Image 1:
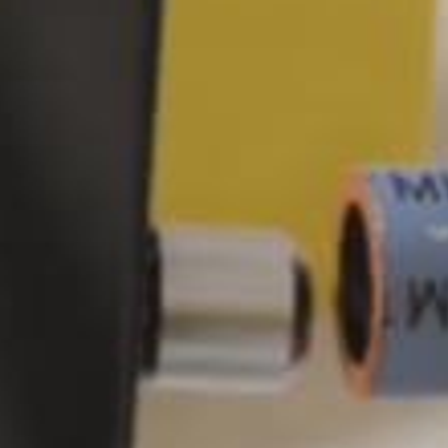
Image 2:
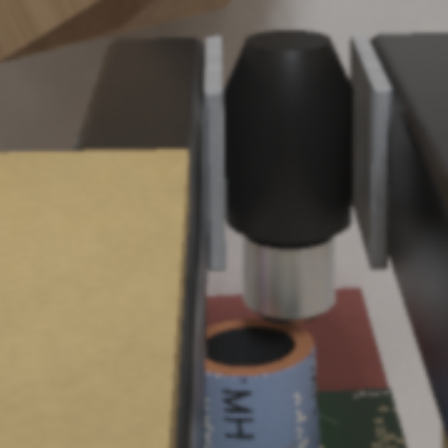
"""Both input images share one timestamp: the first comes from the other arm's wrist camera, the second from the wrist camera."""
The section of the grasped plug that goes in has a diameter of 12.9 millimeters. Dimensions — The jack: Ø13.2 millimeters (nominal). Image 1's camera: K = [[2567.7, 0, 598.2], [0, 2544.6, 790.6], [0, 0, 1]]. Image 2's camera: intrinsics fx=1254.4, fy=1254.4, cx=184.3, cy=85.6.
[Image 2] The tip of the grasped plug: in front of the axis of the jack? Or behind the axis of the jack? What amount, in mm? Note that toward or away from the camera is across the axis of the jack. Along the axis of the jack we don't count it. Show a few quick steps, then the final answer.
Image 2: tip at (289, 310), jack at (248, 346)
Image 1: tip at (303, 313), jack at (356, 284)
Let g be the gap along the axis, d the offset away from image 2's camera, and s the offset to the right in image 2
s ≈ 6.0 mm
In image 2 it looks 4.6 mm out along the axis: 0.91 g + 0.42 d - 0.01 s = 4.6
In image 1 it looks 2.3 mm across the axis (down is positive): 0.92 d - 0.4 s = 2.3
Solving: g = 2.8 mm, d = 5.1 mm
Answer: 5.1 mm behind

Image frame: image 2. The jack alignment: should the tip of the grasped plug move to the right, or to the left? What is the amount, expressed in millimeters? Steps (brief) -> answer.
Tip at (289, 310), jack at (248, 346)
Gap along the axis ≈ 2.8 mm
Pushed straight in, it lands at (290, 328)
Its miss has a component of 43.0 px to the right
Scale that way ≈ 7.15 px/mm
Offset = 43.0 / 7.15 = 6.0 mm
Answer: 6.0 mm left

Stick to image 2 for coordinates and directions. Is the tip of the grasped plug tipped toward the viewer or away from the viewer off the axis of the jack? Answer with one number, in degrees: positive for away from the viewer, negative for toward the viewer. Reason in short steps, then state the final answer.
If it were straight, the grasped plug would be seen about 66° from end-on
It's seen about 64° from end-on
Its back end leans 66 - 64 = 2° toward the viewer, so its tip points away from the viewer
Answer: 2

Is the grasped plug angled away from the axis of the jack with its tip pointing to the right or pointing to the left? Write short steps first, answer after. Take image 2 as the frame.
Tip at (289, 310)
30 mm back along its center line: (288, 107)
If it were straight, that would be at (276, 105)
The difference has a component of 11.3 px to the right
At about 7.4 px/mm, that's 11.3 / 7.4 = 1.5 mm
Its back end leans asin(1.5 / 30) = 3° that way, so its tip points to the left
Answer: Left
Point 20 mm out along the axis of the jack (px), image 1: (98, 287)
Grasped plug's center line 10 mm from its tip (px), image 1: (179, 306)
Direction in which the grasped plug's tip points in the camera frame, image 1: [0.96, 0.00, 0.28]
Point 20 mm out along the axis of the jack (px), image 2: (238, 209)
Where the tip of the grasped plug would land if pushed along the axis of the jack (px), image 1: (336, 312)
